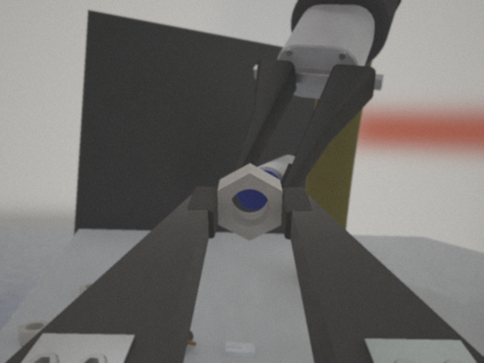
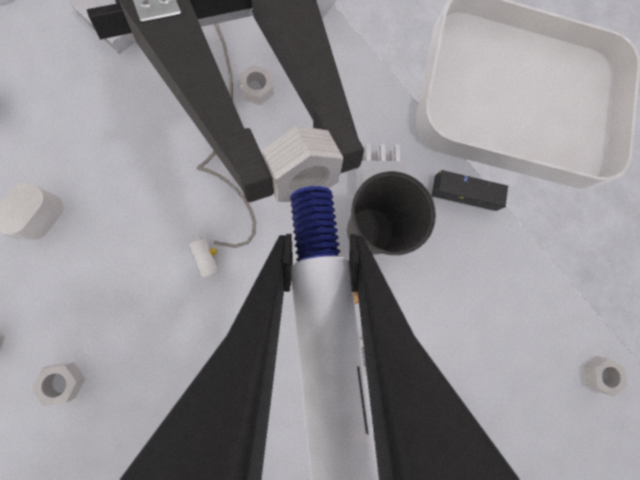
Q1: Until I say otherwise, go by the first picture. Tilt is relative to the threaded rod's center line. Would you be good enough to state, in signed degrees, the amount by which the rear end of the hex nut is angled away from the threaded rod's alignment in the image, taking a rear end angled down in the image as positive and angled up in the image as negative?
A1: +11°
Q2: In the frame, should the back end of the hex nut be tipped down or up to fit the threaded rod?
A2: up
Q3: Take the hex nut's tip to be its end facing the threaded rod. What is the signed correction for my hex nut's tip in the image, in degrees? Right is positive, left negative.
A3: 15°
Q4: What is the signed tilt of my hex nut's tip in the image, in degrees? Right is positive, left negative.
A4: -15°
